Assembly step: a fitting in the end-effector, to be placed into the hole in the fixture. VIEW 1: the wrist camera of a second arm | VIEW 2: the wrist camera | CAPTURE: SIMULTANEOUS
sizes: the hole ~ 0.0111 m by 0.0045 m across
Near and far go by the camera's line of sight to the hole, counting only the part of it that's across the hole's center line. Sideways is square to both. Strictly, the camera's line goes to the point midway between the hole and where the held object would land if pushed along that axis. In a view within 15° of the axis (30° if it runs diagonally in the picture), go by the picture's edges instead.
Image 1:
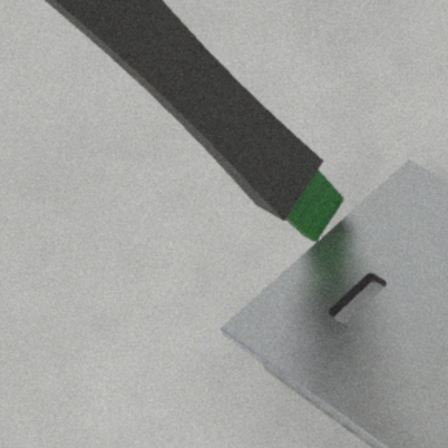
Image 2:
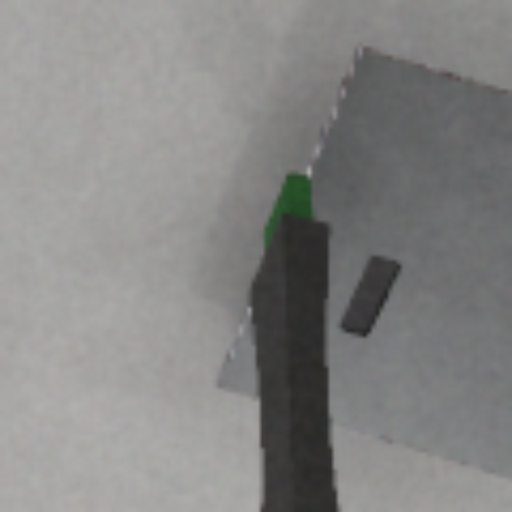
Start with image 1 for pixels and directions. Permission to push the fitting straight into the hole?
No. Swing the fitting's tail end 14 degrees right and 11 degrees away from the camera, pivoting on its tip. Turn it 4 degrees clockwise, as seen from its tail end. Move the fitting 18.1 mm towards the camera. Then slide it straight in.
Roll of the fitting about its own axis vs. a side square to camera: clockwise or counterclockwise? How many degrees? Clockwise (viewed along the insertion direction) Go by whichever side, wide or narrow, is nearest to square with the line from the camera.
14 degrees counterclockwise
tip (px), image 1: (324,217)
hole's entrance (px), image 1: (357,297)
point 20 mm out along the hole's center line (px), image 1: (327,219)
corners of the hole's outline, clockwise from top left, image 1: (326,312), (370,270), (389,283), (344,325)
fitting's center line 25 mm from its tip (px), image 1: (253,146)
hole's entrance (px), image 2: (369,296)
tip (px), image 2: (286,204)
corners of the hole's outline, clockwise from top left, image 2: (372,253), (403,263), (367,338), (337,328)
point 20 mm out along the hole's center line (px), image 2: (394,341)
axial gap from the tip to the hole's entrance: 1.6 mm
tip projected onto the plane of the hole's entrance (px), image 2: (285,201)
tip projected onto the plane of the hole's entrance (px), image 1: (326,223)
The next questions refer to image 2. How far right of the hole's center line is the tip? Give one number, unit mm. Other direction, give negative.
-4.0
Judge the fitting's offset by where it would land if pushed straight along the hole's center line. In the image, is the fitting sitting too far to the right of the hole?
No
